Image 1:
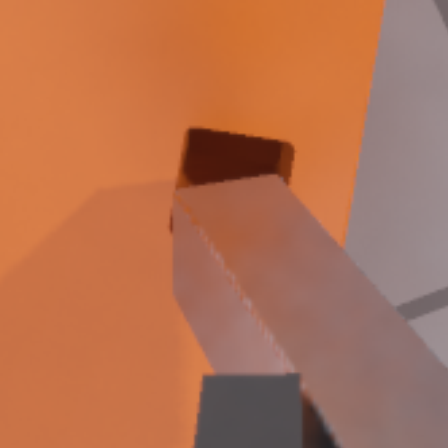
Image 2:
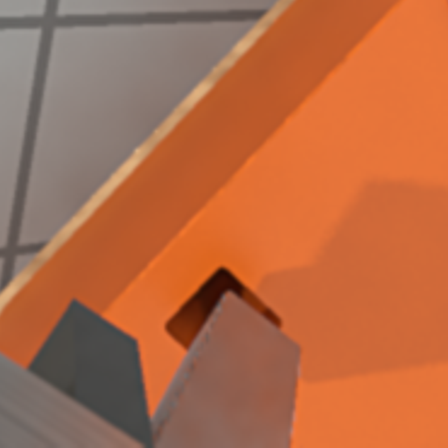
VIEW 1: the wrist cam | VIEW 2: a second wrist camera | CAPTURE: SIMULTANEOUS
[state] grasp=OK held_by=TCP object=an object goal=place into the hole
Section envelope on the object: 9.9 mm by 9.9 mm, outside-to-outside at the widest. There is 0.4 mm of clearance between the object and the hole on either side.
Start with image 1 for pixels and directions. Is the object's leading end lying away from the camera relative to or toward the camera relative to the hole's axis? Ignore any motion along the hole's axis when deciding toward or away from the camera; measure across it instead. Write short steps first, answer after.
Image 1: tip at [226, 234], hole at [231, 189]
Image 2: tip at [241, 354], hole at [223, 325]
Let g be the gap along the axis, d the offset away from image 1's camera, and s the offset to the right in image 1
s ≈ -0.1 mm
In image 1 it looks 3.8 mm out along the axis: 0.36 g + 0.93 d = 3.8
In image 2 it looks 3.4 mm out along the axis: 0.45 g - 0.45 d - 0.77 s = 3.4
Solving: g = 8.3 mm, d = 0.9 mm
Answer: away
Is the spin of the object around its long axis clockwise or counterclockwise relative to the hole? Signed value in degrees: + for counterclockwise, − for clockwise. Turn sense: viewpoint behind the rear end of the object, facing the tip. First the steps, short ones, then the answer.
Across its tip, its midline runs from [172, 243] to [278, 225]
Matched to the hole, that would run from [172, 233] to [277, 234]
So it's rolled about 10° counterclockwise
Answer: 10
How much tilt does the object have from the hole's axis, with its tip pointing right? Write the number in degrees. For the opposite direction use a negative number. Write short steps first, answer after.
Tip at [226, 234]
30 mm back along its center line: [360, 428]
If it were straight, that would be at [203, 431]
The difference has a component of 156.6 px right
At about 15.37 px/mm, that's 156.6 / 15.37 = 10.2 mm
Its rear end leans asin(10.2 / 30) = 20° that way, so its tip points left
Answer: -20
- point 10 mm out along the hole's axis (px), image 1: [227, 232]
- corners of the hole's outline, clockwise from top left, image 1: [185, 125], [296, 142], [278, 252], [167, 235]
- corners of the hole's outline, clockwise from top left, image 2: [221, 263], [285, 323], [225, 387], [161, 327]
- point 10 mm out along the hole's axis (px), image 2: [238, 368]
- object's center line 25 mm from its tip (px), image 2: [216, 430]
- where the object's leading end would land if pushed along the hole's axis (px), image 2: [228, 320]
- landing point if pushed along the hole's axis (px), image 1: [230, 198]
